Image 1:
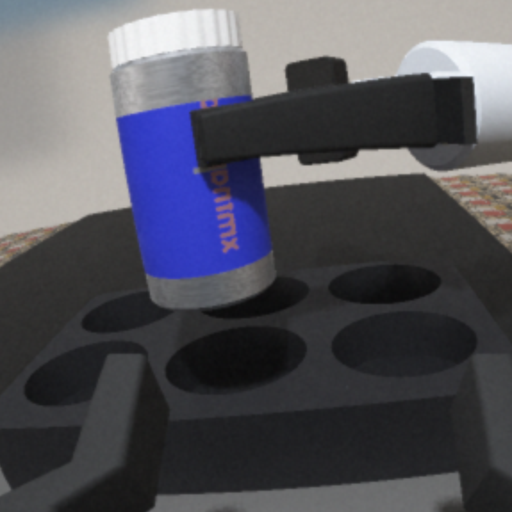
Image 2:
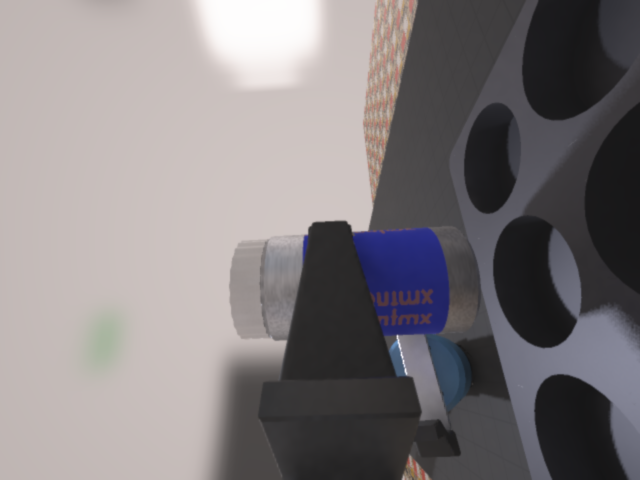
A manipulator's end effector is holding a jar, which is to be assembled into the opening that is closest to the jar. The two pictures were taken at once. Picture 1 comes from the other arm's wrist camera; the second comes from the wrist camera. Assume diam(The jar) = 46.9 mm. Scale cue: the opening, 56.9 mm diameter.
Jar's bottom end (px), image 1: (213, 288)
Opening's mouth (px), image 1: (235, 356)
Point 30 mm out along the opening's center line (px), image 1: (221, 285)
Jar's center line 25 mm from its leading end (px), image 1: (202, 223)
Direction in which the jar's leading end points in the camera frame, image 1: [0.10, 0.90, 0.42]
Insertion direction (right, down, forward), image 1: [0.11, 0.90, 0.42]
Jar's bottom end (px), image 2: (457, 277)
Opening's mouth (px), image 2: (527, 279)
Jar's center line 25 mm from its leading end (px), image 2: (401, 280)
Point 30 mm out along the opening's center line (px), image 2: (458, 282)
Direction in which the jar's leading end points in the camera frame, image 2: [1.00, -0.06, -0.03]
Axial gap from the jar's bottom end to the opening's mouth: 29.5 mm
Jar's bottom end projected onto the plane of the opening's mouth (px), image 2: (524, 274)
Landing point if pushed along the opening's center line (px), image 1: (227, 358)
